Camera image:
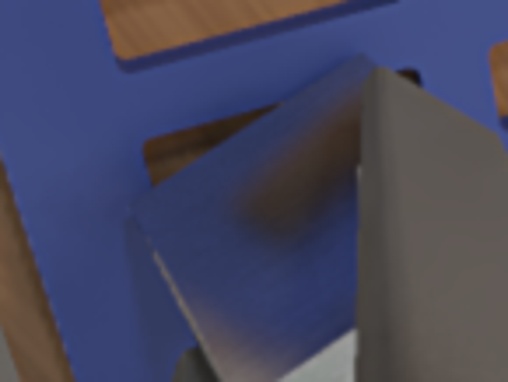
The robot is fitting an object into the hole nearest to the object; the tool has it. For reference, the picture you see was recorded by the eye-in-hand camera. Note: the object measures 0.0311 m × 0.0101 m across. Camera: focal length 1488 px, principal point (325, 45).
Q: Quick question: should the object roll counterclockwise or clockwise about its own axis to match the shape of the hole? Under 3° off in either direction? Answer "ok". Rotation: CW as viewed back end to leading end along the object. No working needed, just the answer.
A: clockwise
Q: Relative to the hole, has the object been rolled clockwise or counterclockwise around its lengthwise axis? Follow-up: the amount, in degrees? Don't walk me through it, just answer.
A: 16° counterclockwise
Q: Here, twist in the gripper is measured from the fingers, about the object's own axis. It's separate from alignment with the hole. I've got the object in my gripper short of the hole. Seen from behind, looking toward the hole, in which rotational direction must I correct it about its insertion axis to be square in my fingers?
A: Counter-clockwise
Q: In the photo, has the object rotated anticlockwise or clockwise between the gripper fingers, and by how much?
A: It has rotated 31° clockwise between the fingers.
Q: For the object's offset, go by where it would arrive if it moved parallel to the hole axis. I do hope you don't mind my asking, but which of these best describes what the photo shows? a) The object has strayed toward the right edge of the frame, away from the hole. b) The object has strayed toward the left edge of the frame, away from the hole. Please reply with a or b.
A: b
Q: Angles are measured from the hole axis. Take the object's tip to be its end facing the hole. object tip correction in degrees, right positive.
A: 9
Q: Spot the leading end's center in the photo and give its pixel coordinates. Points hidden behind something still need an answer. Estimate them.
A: (266, 159)
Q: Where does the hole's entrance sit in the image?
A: (290, 147)
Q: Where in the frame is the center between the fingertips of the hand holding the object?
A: (334, 249)
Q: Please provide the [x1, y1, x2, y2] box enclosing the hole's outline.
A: [138, 64, 435, 229]
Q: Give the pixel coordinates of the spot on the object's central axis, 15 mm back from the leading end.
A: (312, 218)
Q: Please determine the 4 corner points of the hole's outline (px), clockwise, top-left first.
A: (138, 141), (418, 64), (435, 153), (163, 229)
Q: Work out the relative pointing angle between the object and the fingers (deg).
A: 20
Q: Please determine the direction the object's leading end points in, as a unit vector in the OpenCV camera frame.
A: [-0.34, -0.33, 0.88]
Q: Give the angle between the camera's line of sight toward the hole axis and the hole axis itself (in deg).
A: 28
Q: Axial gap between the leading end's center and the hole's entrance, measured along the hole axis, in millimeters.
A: 3 mm
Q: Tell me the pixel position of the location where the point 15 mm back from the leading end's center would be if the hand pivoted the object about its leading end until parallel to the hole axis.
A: (290, 225)
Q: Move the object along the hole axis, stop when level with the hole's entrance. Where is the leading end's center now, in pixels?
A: (261, 146)
